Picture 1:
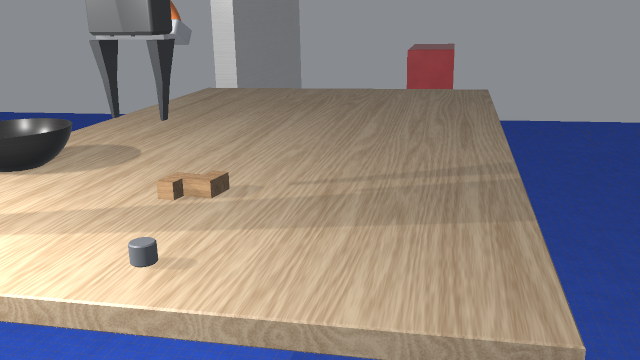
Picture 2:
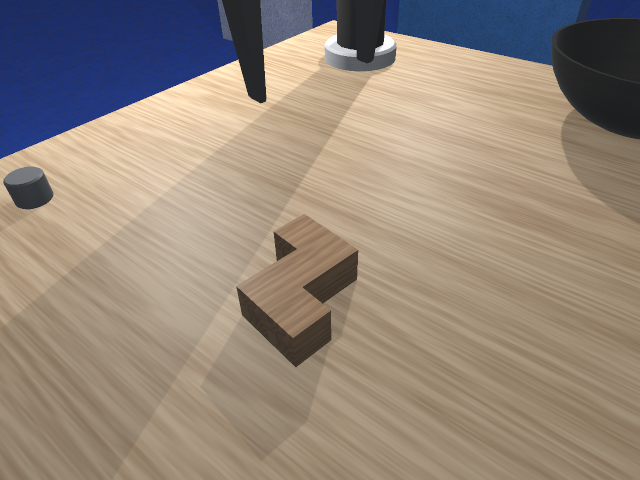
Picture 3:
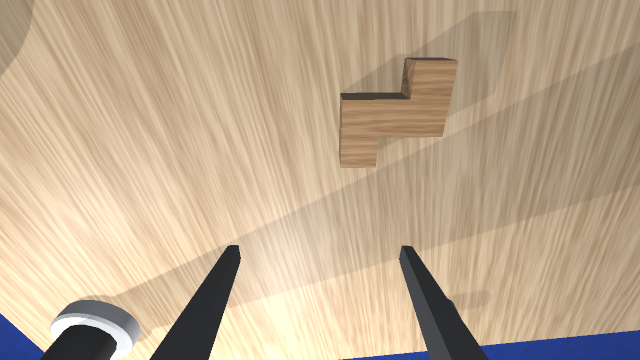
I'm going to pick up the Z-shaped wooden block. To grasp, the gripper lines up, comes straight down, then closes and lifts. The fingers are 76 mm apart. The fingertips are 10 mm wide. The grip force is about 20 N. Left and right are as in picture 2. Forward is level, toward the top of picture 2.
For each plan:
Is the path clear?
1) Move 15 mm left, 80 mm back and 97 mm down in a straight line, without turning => No.
